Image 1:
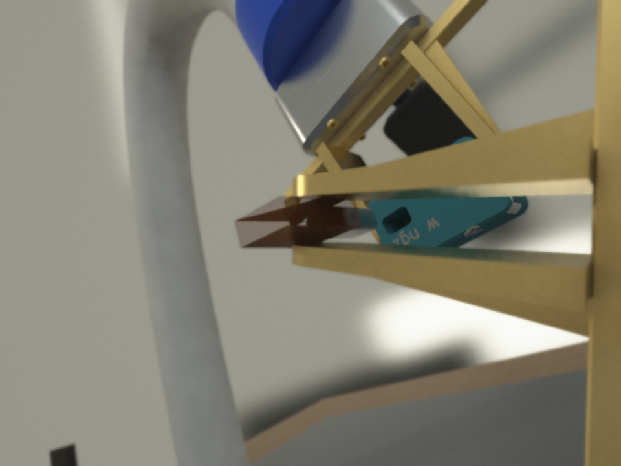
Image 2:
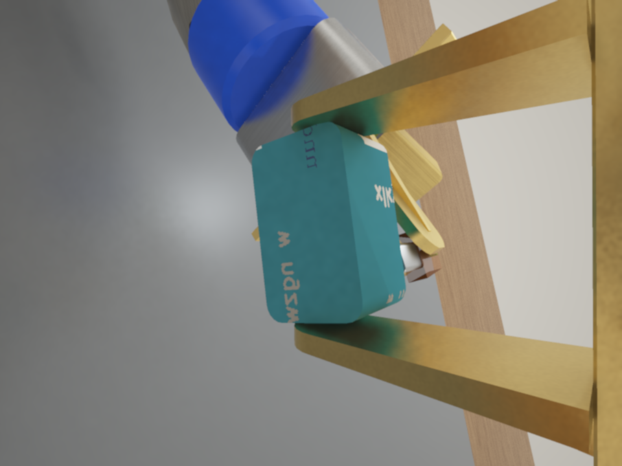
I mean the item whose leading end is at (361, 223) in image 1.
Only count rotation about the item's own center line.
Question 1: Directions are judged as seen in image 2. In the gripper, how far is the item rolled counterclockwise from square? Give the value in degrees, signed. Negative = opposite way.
-20.0
